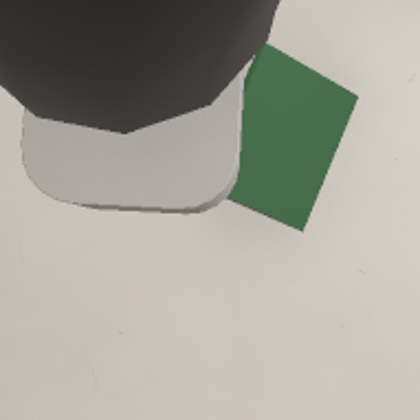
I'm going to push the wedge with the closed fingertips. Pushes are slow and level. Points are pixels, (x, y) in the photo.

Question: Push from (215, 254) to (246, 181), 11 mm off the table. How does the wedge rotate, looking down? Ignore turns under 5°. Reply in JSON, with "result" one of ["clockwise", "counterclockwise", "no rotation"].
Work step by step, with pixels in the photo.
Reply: In the photo, it goes mostly up.
The center of mass is at (267, 133).
The push's line passes through the center of mass.
Pushing up, through the center of mass, slides it with almost no turn.
Answer: {"result": "no rotation"}
